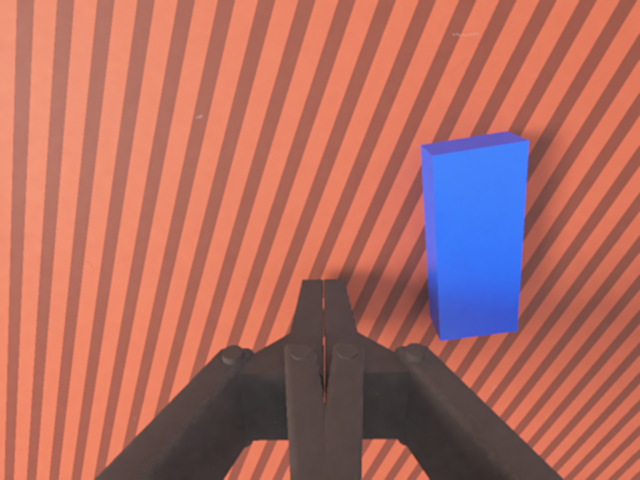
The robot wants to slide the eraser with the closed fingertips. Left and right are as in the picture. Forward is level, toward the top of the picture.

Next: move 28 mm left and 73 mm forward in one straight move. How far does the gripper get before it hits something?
All the way

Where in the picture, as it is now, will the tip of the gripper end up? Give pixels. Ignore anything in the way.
(207, 53)
